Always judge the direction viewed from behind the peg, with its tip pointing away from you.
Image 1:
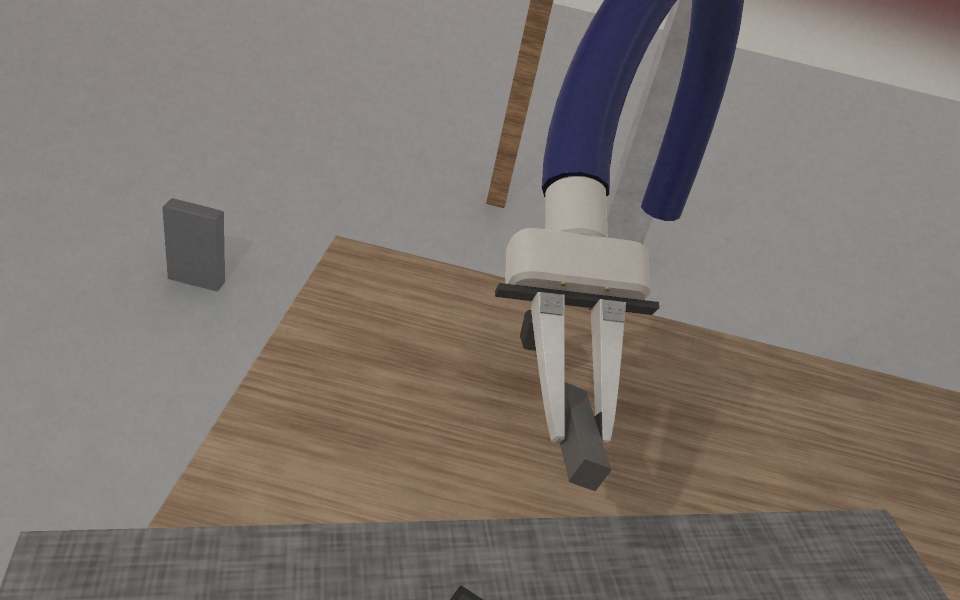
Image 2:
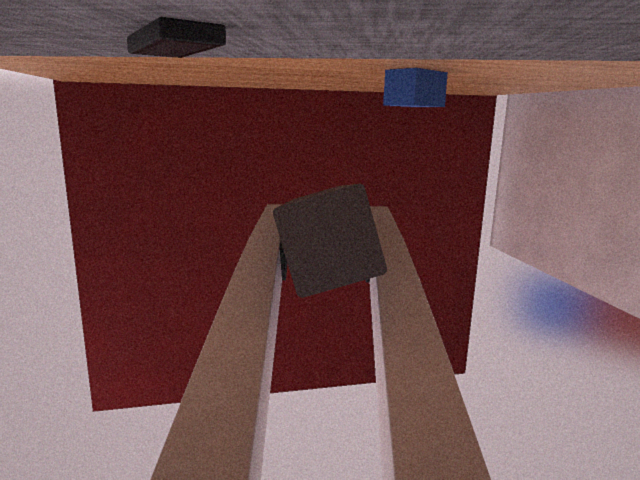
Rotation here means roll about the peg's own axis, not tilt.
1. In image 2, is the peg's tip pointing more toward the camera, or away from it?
away
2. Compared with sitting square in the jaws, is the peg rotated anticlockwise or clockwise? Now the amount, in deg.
anticlockwise, 17°
